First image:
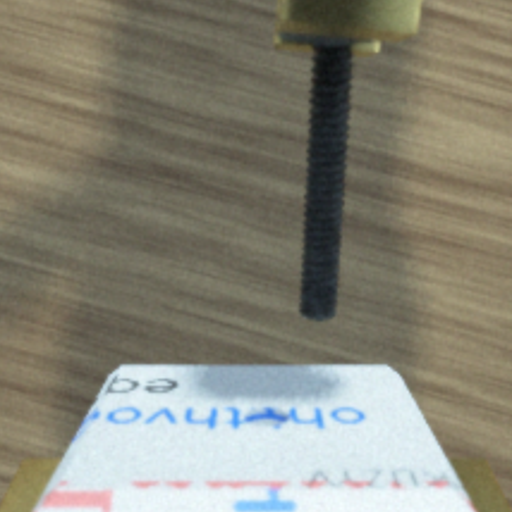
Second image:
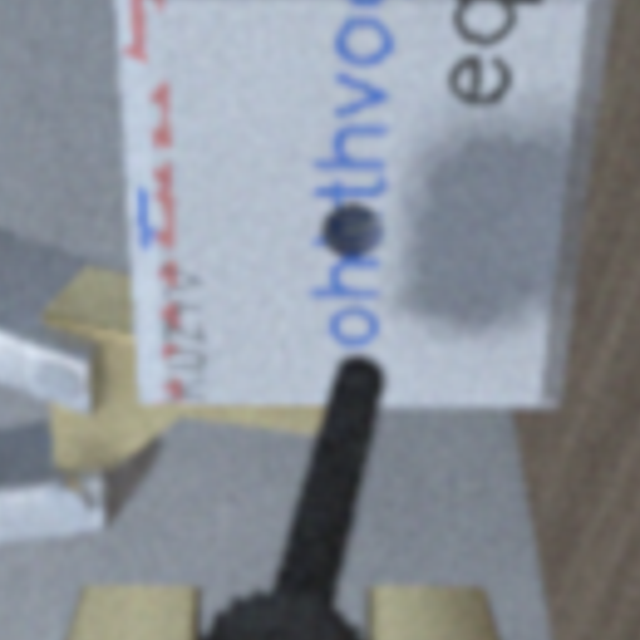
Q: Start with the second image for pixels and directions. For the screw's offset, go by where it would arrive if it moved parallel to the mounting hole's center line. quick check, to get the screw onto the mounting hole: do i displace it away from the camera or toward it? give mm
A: toward the camera, 5.3 mm

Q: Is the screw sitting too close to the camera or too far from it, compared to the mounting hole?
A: Too far

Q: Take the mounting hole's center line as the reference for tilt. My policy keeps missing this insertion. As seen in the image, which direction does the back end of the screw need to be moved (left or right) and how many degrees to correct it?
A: Right, 11 degrees

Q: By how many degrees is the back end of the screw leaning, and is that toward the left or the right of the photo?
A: 11°, toward the left.
